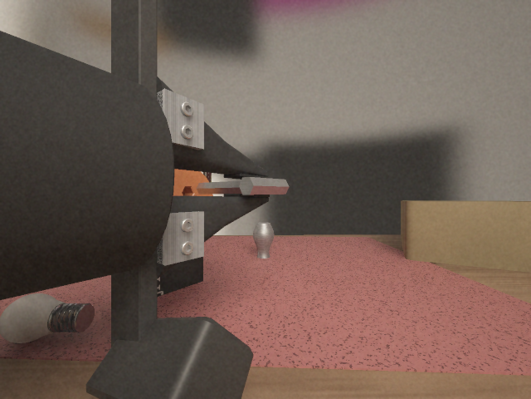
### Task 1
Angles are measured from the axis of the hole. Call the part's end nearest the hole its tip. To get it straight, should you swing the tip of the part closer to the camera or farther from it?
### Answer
closer
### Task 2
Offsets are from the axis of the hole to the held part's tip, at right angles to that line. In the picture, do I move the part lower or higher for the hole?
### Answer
Move it lower in the picture.
